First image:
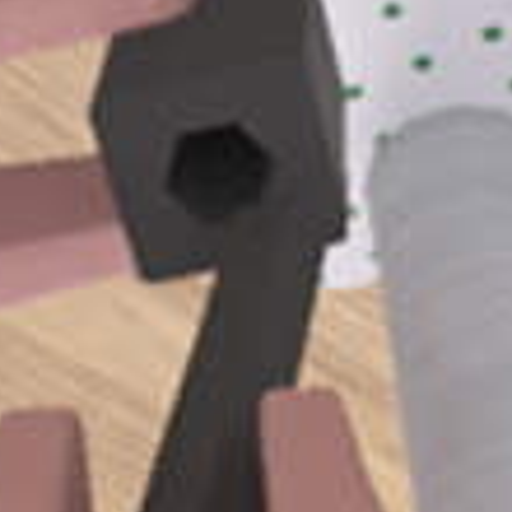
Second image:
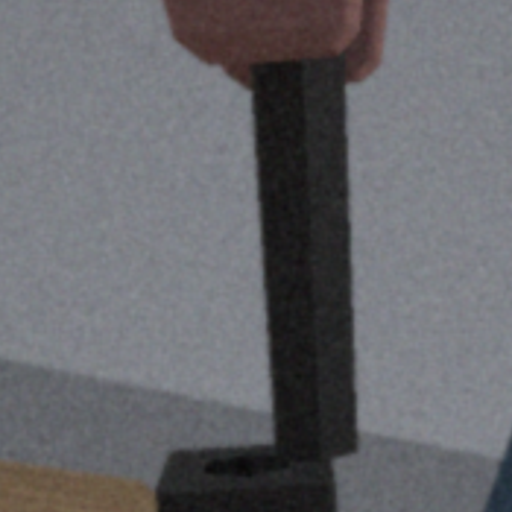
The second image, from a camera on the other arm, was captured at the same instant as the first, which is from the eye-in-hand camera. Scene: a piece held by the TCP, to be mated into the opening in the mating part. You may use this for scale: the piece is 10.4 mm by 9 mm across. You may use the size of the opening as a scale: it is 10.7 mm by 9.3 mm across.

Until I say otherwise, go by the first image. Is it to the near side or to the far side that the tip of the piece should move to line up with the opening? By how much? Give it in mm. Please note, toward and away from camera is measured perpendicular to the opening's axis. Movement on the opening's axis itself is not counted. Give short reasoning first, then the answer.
The first image: leading end at (278, 245), opening at (220, 174)
The second image: leading end at (315, 447), opening at (247, 465)
Let g be the gap along the axis, d the offset away from the first image's camera, and s the offset to the right in the first image
s ≈ 5.8 mm
In the first image it looks 5.8 mm out along the axis: 0.4 g + 0.92 d - 0.04 s = 5.8
In the second image it looks 1.4 mm out along the axis: 0.97 g - 0.08 d + 0.22 s = 1.4
Solving: g = 0.6 mm, d = 6.3 mm
Final answer: near side, 6.3 mm
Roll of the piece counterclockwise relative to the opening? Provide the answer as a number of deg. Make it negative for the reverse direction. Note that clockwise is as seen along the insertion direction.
5
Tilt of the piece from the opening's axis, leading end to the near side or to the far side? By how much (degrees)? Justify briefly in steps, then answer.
If it were straight, the piece would be seen about 25° from end-on
It's seen about 28° from end-on
Its tail end leans 28 - 25 = 3° to the far side, so its leading end points to the near side
Final answer: near side, 3 deg
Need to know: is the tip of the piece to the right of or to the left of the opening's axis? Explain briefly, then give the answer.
Leading end at (278, 245), opening at (220, 174)
Gap along the axis ≈ 0.7 mm
Pushed straight in, it lands at (278, 242)
Its miss has a component of 63.8 px right
Scale that way ≈ 11.0 px/mm
Offset = 63.8 / 11.0 = 5.8 mm
Final answer: right
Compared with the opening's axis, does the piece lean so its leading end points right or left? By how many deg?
right, 6 deg
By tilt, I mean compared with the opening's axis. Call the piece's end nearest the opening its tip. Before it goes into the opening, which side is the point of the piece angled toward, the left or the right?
It's angled toward the right.
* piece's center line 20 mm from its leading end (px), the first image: (248, 356)
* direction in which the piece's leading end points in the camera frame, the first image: [0.08, -0.49, 0.87]
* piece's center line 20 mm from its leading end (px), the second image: (306, 269)
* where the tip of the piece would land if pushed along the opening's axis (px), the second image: (316, 453)
